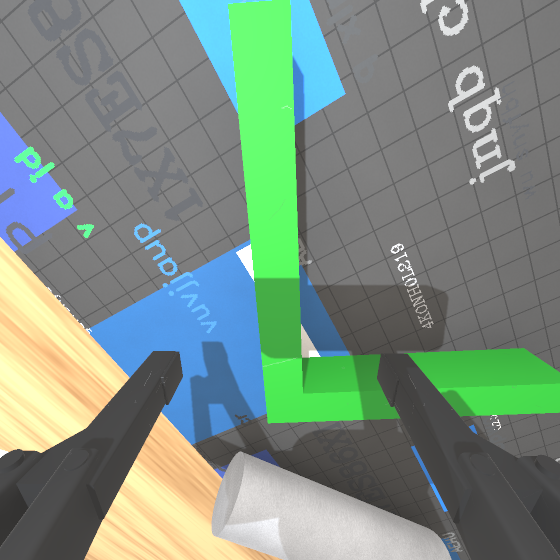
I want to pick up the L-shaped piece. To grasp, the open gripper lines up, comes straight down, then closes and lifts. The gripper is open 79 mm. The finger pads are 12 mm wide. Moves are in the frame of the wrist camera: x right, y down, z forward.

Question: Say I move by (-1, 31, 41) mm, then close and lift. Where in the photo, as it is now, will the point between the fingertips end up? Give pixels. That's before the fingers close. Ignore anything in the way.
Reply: (278, 395)

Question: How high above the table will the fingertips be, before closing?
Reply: 12 mm

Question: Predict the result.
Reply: A finger hits the L-shaped piece on the way in.
